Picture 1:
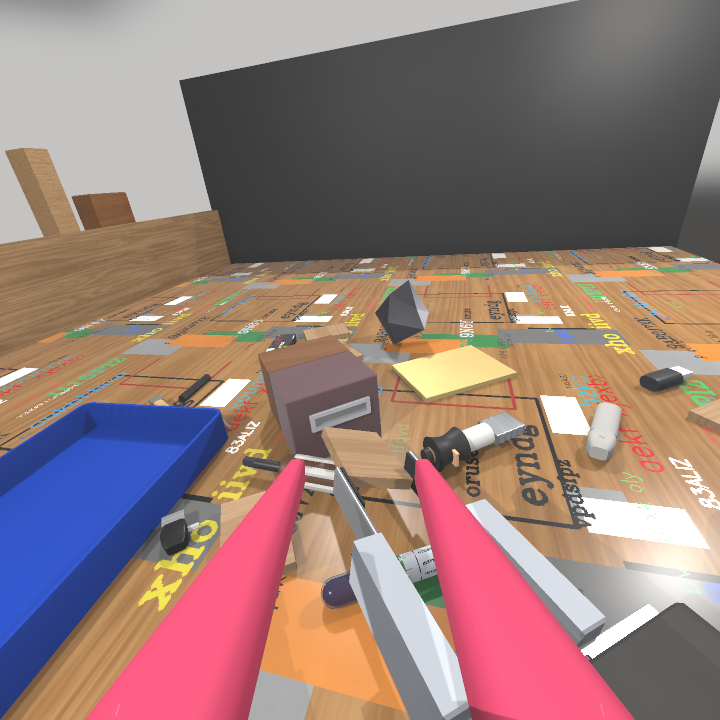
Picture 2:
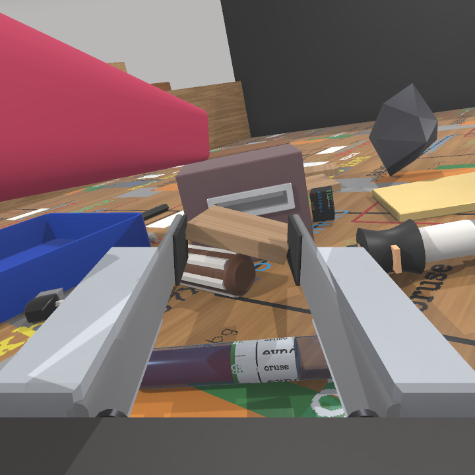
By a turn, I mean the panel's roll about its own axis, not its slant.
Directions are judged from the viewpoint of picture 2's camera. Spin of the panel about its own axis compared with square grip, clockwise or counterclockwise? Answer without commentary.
Clockwise
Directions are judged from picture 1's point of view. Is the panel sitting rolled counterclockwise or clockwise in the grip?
Clockwise
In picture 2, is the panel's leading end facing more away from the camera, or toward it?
Away
